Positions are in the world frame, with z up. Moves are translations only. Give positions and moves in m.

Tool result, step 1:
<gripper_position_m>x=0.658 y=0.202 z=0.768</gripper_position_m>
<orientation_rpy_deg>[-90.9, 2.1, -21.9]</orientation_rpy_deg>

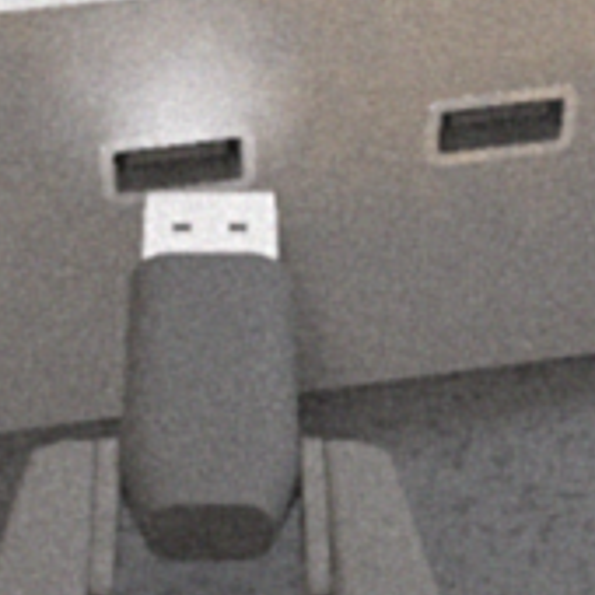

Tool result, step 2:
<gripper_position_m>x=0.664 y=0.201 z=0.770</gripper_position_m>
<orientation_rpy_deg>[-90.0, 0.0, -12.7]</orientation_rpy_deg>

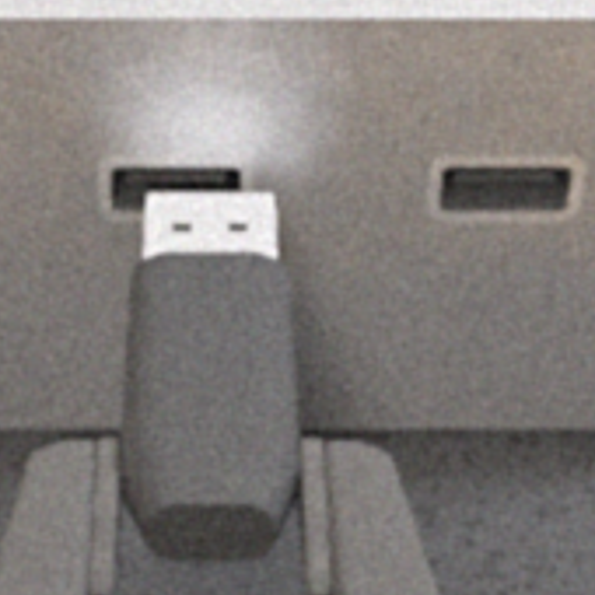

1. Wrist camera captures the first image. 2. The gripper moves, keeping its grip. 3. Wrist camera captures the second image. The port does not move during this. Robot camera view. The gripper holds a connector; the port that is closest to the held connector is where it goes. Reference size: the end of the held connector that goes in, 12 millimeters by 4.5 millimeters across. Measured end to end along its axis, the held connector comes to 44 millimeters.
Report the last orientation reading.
[-90.0, 0.0, -12.7]
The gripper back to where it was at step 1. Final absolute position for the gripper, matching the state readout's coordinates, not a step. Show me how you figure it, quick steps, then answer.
Now at x=0.664 y=0.201 z=0.770
Move by x=-0.006 y=0.001 z=-0.002
x: 0.664 - 0.006 = 0.658
y: 0.201 + 0.001 = 0.202
z: 0.770 - 0.002 = 0.768
Final answer: x=0.658 y=0.202 z=0.768
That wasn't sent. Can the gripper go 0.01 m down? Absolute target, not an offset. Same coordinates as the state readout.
x=0.664 y=0.201 z=0.760
